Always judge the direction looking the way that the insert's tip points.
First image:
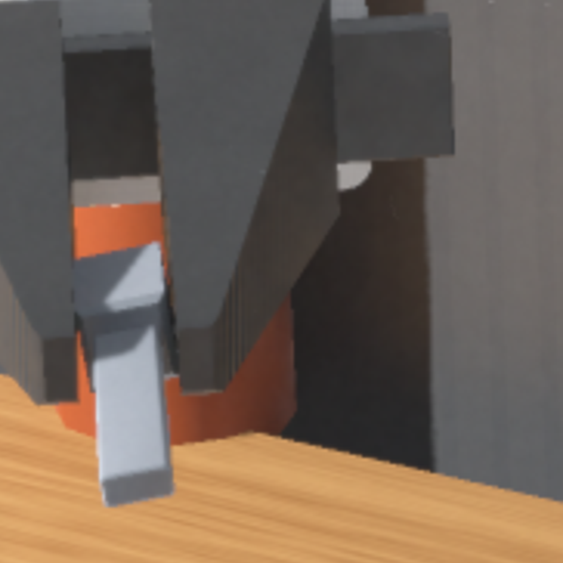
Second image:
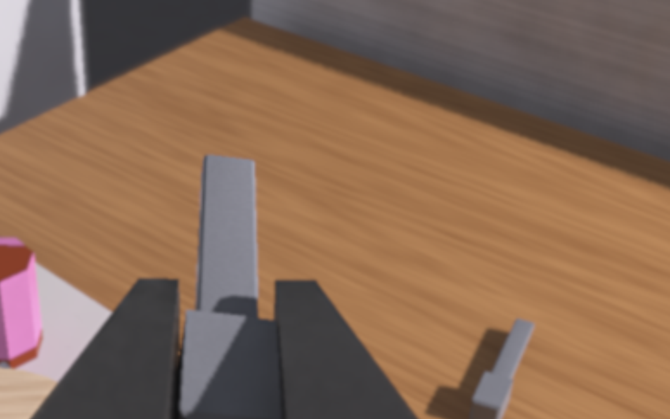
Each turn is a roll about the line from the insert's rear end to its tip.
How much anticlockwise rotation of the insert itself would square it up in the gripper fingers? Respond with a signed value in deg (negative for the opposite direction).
8
